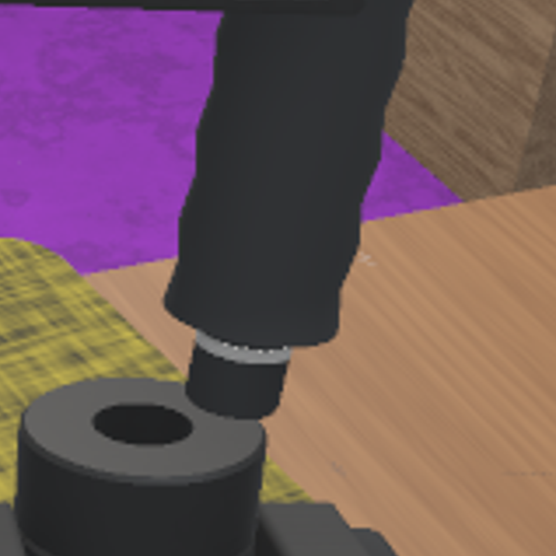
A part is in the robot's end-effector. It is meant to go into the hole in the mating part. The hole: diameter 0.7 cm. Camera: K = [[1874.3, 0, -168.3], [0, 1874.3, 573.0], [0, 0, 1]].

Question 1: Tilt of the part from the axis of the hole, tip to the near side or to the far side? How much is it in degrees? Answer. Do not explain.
2° to the near side
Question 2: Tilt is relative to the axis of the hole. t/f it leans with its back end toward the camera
false
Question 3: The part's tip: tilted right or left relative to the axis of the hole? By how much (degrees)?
6° left
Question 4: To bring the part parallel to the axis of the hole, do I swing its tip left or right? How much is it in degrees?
6° right
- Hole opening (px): (142, 424)
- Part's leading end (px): (230, 401)
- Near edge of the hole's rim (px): (139, 445)
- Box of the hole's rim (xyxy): [91, 403, 193, 445]
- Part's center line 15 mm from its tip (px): (278, 184)
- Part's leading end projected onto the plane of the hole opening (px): (226, 439)
